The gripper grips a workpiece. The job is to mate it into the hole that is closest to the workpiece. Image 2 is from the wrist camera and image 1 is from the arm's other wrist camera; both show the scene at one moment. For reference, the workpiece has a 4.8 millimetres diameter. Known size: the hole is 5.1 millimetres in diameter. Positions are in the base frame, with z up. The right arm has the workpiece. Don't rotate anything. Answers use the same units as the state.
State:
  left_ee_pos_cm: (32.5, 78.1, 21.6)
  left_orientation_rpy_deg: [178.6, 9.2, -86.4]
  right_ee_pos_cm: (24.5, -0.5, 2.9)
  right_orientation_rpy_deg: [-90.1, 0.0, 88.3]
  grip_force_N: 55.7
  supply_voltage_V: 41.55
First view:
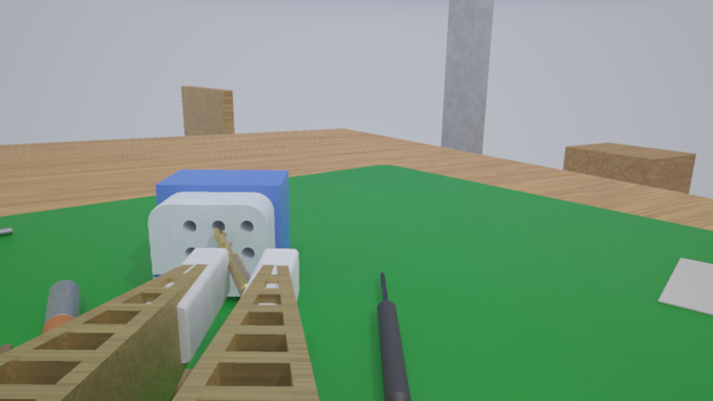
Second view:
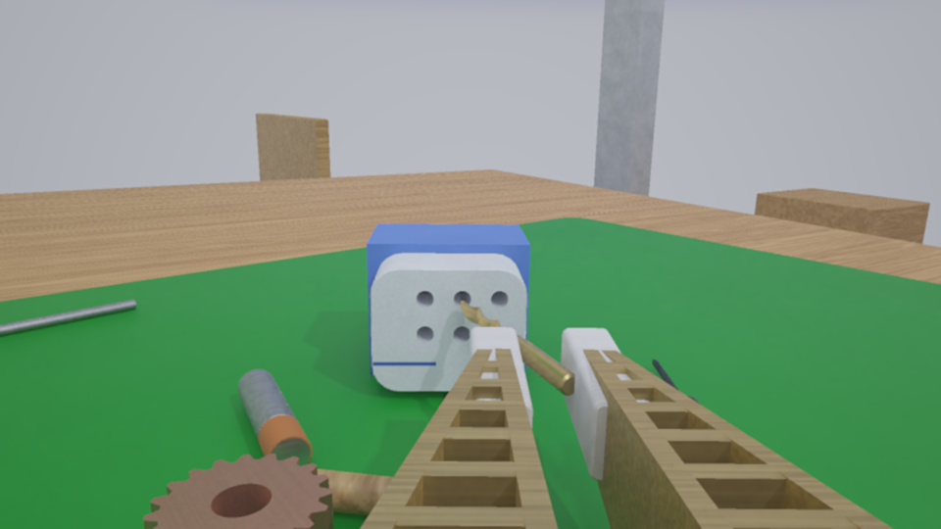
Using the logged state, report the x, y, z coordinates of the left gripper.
(32.5, 78.1, 21.6)
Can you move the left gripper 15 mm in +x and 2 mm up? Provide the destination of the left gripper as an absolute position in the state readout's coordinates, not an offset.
(34.0, 78.1, 21.8)
